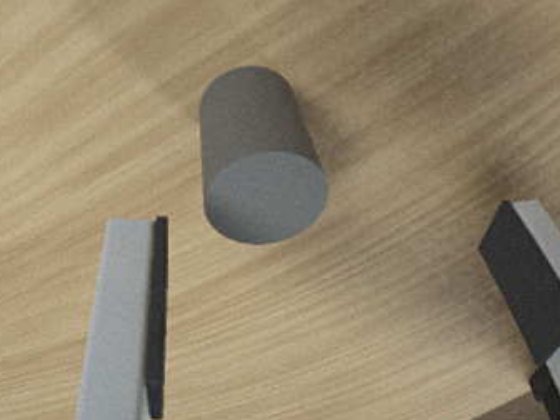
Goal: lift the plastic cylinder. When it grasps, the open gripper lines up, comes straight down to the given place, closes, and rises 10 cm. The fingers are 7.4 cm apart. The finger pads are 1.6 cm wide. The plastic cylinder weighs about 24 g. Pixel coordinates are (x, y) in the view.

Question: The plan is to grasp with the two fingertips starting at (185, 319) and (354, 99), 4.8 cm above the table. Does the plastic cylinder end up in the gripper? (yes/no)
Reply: no
